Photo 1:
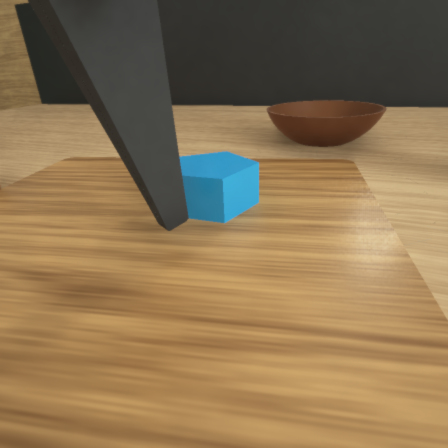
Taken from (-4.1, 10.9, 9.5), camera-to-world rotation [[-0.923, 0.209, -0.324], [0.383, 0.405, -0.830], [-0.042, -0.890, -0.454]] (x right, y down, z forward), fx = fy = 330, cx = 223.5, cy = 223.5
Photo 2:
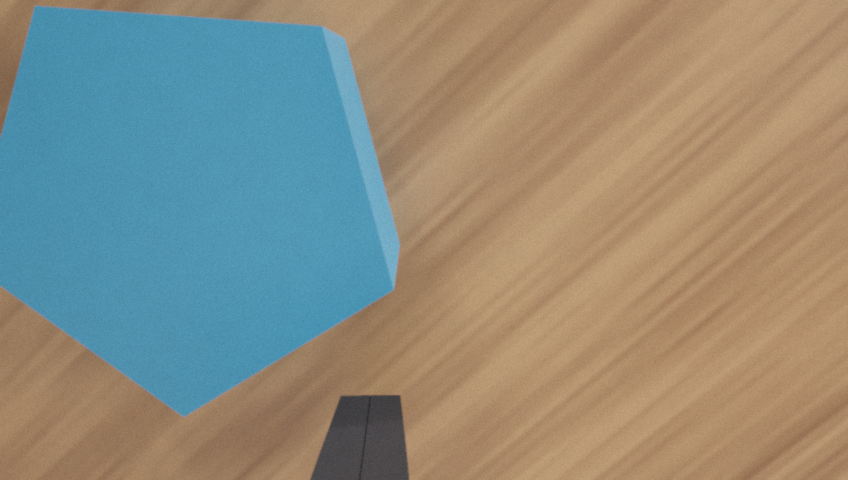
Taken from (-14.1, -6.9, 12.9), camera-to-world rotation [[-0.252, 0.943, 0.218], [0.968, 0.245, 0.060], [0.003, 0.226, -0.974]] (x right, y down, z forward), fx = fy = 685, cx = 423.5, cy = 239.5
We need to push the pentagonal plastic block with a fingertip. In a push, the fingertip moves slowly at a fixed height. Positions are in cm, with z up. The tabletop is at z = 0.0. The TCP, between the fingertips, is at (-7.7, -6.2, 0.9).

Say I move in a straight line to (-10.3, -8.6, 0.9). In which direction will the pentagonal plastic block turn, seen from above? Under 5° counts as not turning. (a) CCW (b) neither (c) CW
b
